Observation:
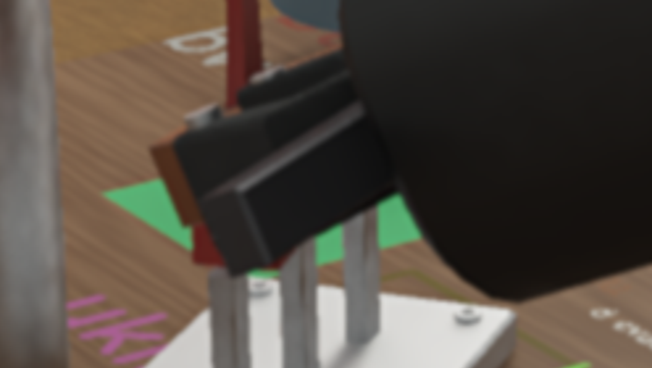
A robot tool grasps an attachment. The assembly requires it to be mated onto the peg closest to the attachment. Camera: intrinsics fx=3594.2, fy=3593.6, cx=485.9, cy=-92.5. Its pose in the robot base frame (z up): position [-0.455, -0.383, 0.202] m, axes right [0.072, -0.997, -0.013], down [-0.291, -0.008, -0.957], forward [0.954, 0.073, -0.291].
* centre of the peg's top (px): (228, 269)
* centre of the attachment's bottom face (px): (251, 250)
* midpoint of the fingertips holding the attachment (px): (237, 144)
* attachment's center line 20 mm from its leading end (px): (246, 104)
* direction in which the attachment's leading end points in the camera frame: [0.01, 0.96, 0.29]
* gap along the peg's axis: 3 mm
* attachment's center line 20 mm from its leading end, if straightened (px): (246, 104)
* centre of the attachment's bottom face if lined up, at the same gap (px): (227, 247)
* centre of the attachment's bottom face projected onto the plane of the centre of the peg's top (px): (252, 272)

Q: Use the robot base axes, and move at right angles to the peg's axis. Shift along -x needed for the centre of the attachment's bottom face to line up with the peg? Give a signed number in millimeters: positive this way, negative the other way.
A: -1

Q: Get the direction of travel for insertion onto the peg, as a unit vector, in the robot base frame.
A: [0.00, 0.00, -1.00]

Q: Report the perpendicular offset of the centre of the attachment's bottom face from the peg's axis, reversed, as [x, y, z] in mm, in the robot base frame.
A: [0.7, 3.2, 0.0]

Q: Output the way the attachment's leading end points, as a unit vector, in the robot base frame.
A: [0.00, 0.00, -1.00]

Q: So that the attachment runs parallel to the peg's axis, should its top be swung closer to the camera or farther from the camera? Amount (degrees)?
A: 0 degrees

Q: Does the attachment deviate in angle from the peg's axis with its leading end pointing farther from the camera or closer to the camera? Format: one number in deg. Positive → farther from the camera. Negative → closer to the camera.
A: 0

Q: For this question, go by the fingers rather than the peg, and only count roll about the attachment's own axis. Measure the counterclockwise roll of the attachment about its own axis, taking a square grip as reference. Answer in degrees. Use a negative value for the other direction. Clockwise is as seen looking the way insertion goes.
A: 12
